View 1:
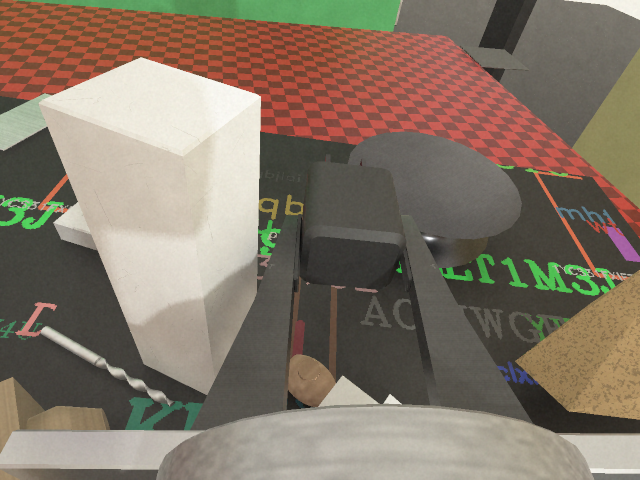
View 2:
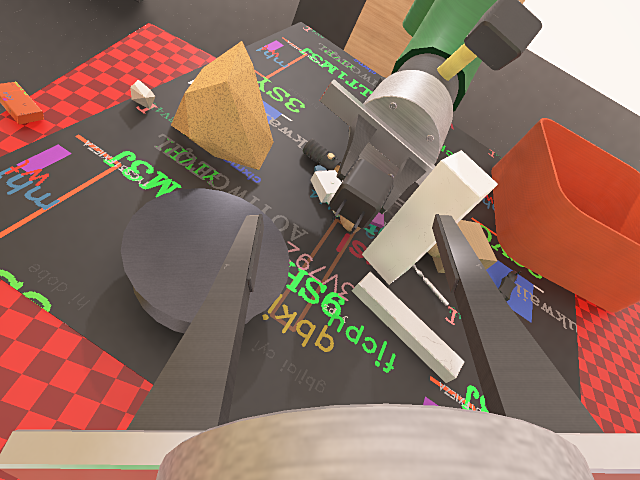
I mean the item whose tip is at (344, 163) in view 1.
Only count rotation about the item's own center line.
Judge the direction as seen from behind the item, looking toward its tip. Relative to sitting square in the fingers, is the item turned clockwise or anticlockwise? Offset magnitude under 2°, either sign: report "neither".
clockwise
